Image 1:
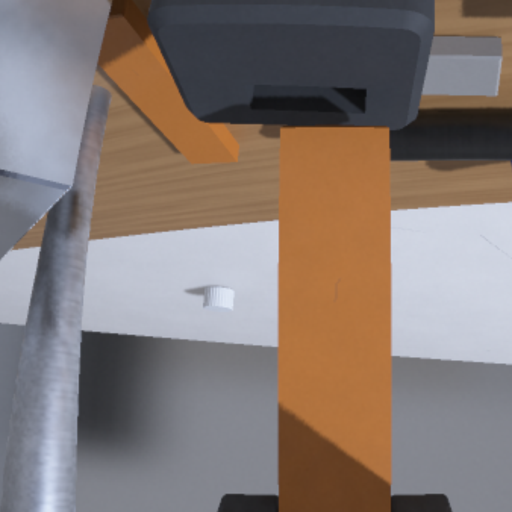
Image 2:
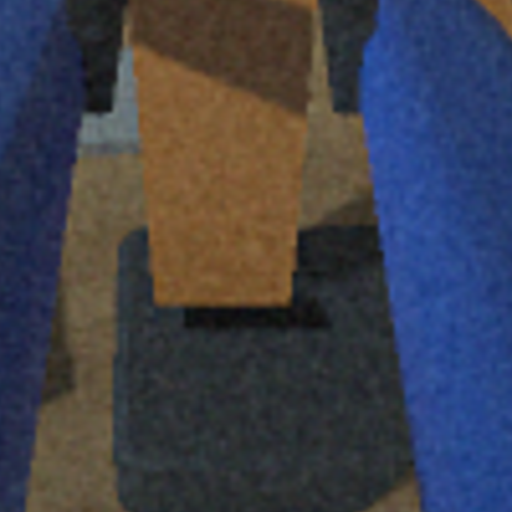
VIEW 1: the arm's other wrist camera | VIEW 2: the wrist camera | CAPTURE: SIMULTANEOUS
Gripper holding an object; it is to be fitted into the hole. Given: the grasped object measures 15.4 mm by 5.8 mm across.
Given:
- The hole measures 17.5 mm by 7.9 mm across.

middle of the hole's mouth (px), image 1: (306, 99)
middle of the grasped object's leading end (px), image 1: (334, 130)
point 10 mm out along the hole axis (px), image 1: (301, 160)
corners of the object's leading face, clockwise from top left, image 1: (284, 125), (385, 125), (383, 135), (286, 135)
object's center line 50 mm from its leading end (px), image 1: (334, 480)
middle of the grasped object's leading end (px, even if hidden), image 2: (222, 285)
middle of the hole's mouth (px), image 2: (257, 300)
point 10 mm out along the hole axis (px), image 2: (265, 272)
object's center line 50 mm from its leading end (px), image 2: (222, 18)
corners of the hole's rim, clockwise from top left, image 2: (184, 271), (328, 270), (332, 328), (184, 330)
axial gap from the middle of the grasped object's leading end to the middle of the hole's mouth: 4.9 mm
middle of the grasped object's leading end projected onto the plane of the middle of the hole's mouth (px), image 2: (220, 298)
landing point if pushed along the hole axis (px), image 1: (336, 101)

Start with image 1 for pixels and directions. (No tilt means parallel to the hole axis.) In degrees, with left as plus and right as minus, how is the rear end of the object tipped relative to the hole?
-4°

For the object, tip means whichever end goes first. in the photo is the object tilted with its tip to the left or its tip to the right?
left

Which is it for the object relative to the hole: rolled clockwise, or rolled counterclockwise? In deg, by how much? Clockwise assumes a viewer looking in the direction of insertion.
clockwise, 1°

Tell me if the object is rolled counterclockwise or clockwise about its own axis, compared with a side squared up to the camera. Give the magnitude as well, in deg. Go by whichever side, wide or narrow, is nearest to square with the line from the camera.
0°

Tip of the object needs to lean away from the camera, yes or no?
Yes

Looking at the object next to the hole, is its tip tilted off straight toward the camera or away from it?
Its tip is tilted off toward the camera.

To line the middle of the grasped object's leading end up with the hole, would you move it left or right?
left

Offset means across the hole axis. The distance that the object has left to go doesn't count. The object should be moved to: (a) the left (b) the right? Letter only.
a

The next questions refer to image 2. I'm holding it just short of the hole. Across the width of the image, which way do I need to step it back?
To the right.

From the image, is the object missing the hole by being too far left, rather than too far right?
Yes

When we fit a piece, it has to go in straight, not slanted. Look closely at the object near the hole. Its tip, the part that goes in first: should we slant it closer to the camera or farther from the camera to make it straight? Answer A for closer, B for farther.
B

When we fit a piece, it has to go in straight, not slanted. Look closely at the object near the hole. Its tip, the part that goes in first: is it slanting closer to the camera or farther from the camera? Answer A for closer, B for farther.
A
